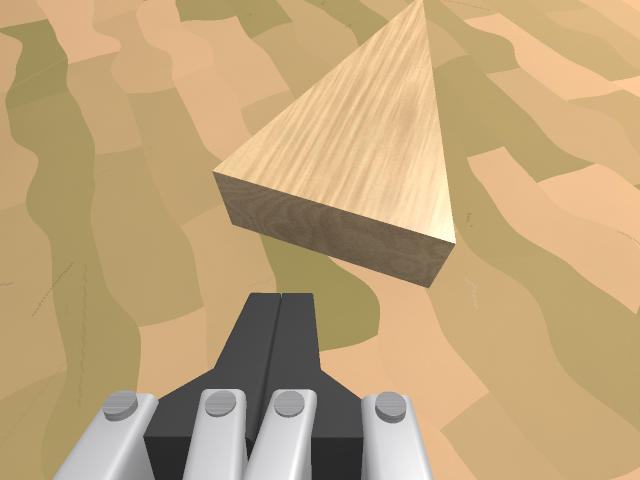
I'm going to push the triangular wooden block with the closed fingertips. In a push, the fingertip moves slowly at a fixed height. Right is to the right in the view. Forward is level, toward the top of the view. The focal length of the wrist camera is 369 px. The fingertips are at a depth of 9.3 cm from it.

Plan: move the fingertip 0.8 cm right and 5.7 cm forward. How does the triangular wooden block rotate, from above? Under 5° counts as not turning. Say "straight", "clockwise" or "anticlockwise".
clockwise

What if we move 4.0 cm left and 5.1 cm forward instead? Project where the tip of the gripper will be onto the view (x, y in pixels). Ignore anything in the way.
[167, 172]

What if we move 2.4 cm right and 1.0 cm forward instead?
[374, 289]

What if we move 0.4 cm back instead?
[282, 340]

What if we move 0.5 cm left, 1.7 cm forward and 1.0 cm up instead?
[261, 248]
